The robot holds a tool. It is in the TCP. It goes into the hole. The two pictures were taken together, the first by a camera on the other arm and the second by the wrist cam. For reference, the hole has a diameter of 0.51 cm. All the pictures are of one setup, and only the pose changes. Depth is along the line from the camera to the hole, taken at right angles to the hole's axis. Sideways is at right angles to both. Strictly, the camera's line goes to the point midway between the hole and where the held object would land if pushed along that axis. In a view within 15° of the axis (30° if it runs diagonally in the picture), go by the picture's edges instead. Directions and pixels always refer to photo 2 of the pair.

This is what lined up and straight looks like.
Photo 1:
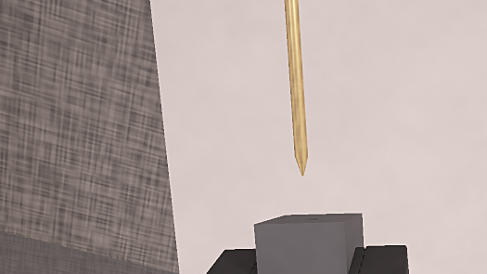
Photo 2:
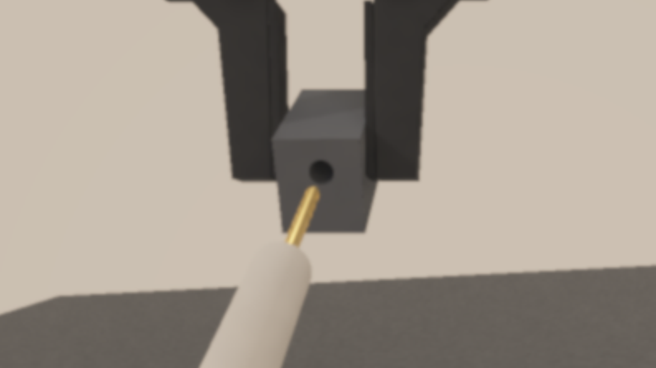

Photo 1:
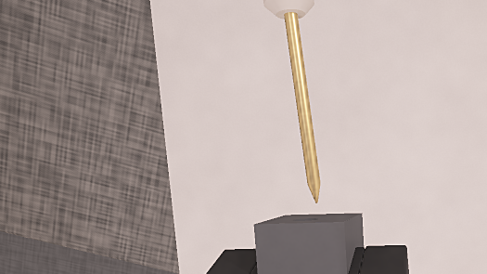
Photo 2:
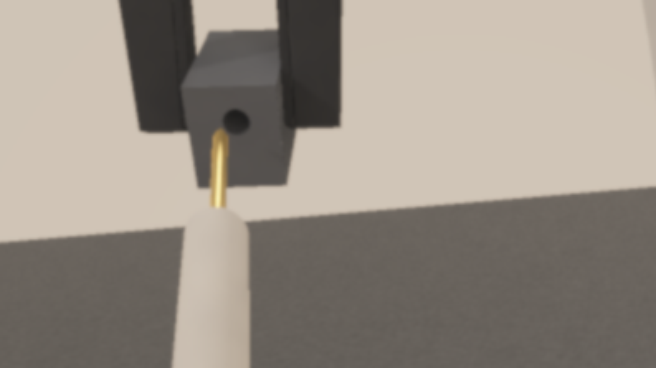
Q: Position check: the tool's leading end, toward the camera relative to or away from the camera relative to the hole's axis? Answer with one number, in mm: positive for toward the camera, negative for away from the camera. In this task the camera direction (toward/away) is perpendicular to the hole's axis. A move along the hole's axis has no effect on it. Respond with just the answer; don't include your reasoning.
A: -1
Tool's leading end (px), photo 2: (221, 128)
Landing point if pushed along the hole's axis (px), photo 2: (223, 122)

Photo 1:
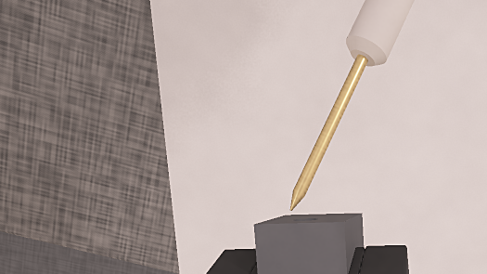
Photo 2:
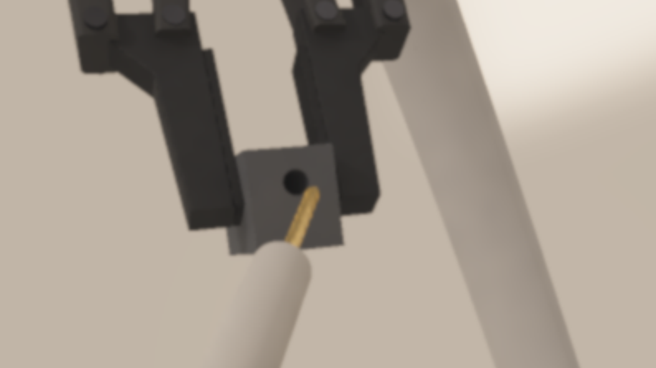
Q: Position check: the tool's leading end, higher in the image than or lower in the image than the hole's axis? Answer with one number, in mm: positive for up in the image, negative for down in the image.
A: -1
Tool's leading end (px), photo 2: (315, 187)
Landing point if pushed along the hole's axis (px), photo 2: (313, 187)

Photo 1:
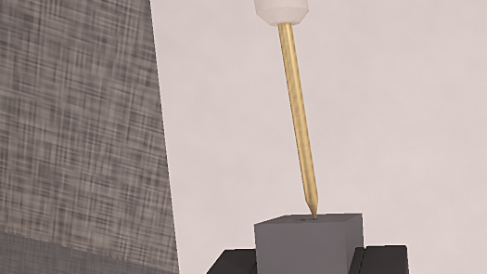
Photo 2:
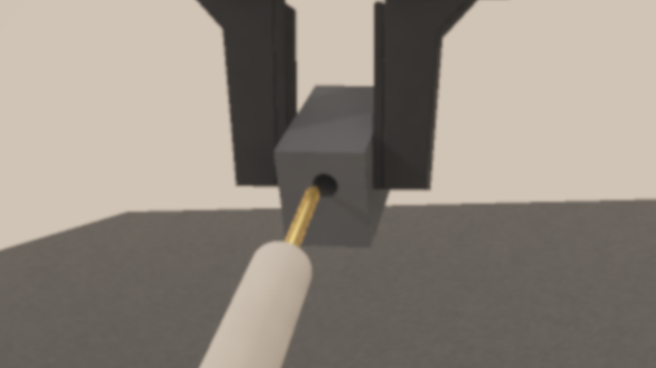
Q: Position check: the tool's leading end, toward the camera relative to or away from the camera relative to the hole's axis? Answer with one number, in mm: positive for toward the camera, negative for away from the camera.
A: -1
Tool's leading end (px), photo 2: (315, 187)
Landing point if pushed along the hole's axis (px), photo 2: (315, 186)

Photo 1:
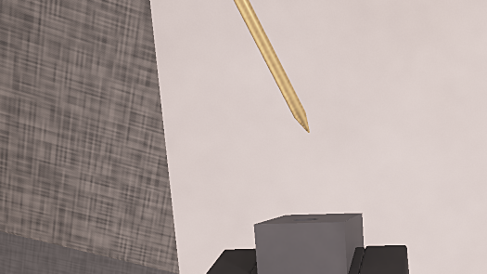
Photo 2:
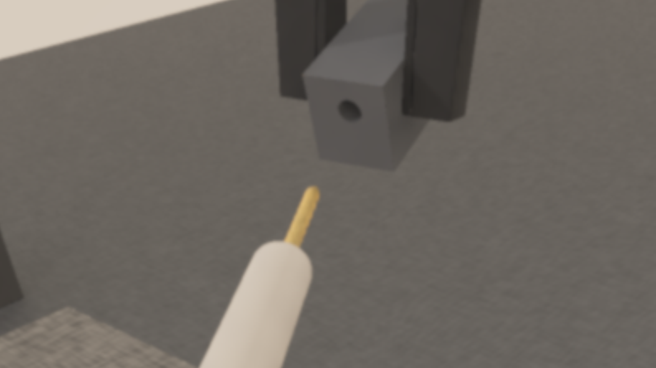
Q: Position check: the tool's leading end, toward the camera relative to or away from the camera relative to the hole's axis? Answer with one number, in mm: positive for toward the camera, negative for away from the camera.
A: -5
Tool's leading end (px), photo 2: (315, 187)
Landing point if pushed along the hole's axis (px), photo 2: (353, 137)
